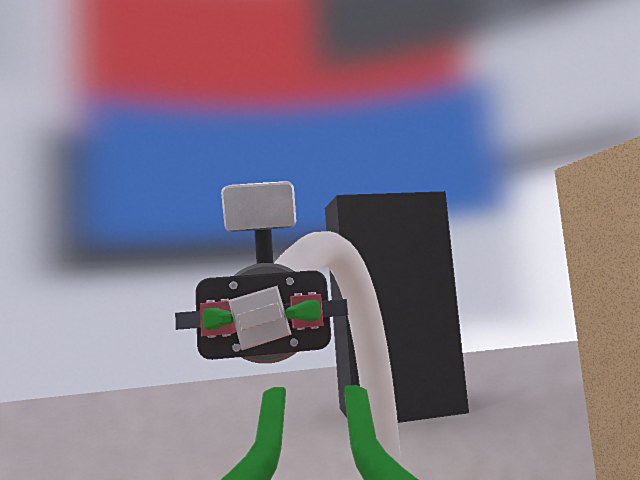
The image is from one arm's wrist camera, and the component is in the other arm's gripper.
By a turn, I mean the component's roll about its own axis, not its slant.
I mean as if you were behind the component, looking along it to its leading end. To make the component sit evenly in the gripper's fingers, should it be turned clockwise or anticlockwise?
Anticlockwise
